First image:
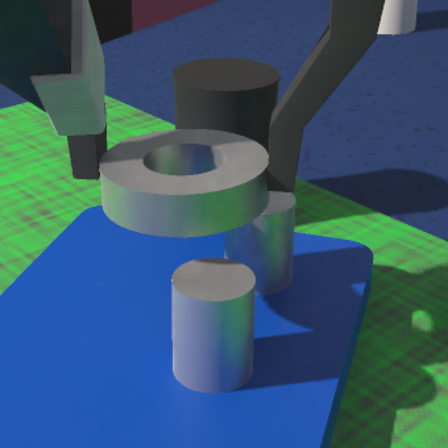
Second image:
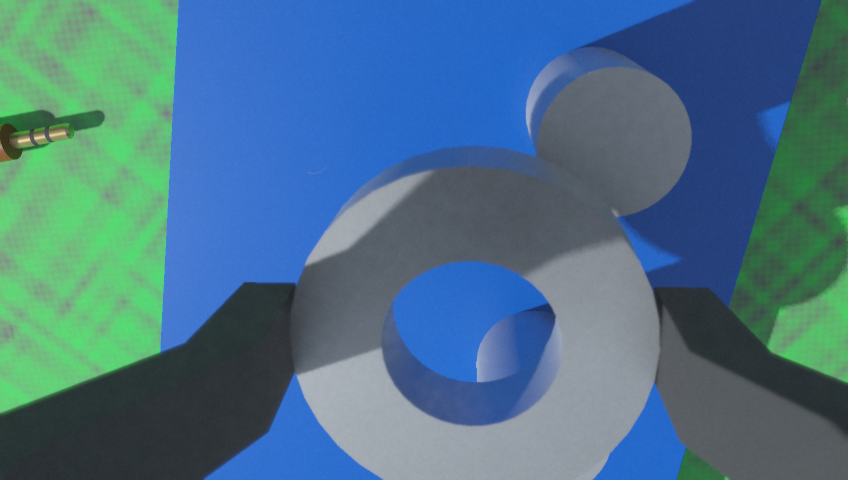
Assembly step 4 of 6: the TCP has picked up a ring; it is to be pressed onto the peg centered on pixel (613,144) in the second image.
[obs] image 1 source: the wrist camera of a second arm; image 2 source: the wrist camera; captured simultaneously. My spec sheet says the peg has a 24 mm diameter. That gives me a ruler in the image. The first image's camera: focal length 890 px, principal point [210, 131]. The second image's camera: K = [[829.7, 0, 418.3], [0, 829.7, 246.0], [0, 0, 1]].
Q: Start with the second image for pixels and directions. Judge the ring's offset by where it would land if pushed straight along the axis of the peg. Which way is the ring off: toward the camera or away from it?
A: Away from the camera, 17.5 mm.

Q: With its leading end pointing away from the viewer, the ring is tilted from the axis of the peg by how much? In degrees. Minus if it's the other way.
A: 1

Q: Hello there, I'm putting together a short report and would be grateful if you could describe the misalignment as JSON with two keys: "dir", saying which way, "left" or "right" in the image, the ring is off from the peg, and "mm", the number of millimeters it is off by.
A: {"dir": "left", "mm": 27.4}

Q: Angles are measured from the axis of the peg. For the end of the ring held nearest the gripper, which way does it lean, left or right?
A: left

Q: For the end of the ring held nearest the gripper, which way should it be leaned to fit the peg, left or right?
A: right
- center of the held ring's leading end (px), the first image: [185, 199]
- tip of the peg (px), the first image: [260, 198]
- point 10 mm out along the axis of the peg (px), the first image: [261, 171]
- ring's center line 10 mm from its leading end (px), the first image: [184, 169]
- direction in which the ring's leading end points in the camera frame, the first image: [0.03, 0.93, 0.36]
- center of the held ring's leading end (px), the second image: [474, 309]
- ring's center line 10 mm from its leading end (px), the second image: [471, 335]
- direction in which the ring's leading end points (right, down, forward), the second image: [0.10, -0.32, 0.94]
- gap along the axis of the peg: 10.0 mm
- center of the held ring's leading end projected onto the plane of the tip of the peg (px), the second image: [474, 285]
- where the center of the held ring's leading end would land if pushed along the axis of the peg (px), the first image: [186, 227]

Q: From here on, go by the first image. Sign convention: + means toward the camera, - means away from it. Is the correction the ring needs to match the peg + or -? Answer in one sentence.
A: The correction is -.
